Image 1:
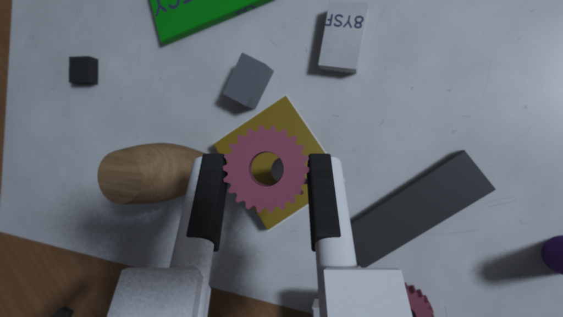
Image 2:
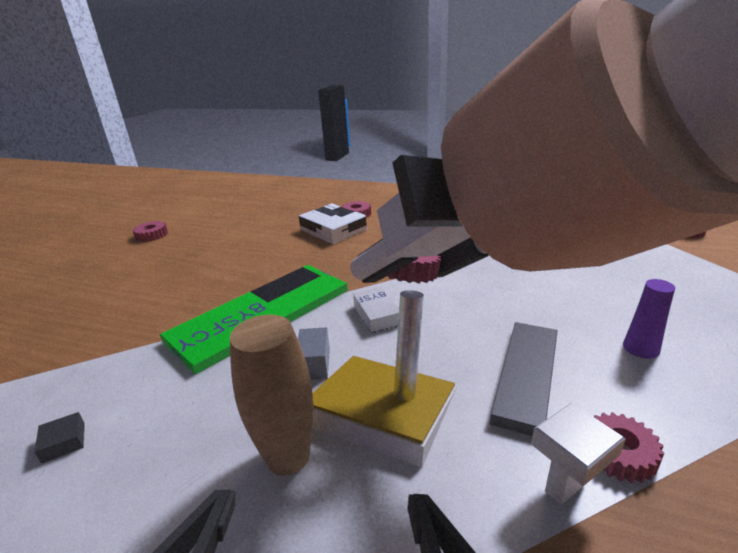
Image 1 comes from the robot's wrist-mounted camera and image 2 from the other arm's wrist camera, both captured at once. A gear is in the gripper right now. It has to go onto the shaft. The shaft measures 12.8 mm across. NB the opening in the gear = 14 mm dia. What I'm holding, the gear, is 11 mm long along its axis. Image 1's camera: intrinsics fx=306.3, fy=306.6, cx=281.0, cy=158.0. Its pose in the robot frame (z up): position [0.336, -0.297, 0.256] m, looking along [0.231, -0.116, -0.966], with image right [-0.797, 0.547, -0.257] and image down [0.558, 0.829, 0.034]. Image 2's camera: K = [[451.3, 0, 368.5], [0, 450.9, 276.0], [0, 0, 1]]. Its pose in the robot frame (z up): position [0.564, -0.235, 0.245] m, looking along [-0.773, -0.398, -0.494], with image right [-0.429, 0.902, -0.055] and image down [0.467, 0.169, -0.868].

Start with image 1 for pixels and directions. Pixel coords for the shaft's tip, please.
(284, 169)
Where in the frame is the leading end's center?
(267, 168)
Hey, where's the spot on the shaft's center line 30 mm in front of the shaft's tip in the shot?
(278, 166)
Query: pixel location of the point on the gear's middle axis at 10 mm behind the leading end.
(266, 168)
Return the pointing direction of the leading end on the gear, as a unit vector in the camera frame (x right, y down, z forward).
[0.00, 0.01, 1.00]
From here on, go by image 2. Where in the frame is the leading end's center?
(403, 270)
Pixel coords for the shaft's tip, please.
(411, 294)
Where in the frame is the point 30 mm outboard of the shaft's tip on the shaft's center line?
(415, 239)
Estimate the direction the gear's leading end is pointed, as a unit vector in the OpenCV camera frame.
[-0.15, 0.93, 0.34]
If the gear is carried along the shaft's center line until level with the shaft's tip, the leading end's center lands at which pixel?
(402, 296)
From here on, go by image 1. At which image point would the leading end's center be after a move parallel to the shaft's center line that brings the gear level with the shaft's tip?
(271, 169)
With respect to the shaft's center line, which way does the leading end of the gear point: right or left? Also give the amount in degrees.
left, 4.7°
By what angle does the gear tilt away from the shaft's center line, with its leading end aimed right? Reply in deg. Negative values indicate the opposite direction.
-4.7
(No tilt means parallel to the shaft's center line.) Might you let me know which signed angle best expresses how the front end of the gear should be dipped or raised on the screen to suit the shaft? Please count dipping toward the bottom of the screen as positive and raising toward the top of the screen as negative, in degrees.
+4.4°
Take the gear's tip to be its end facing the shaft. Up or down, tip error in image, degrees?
Up 4.4°
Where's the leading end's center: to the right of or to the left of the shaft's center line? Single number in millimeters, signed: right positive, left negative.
-6.3
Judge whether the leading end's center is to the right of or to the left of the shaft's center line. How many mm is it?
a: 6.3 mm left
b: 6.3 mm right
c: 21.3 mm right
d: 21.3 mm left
a
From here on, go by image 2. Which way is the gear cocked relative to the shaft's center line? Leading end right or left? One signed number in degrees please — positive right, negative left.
-6.4
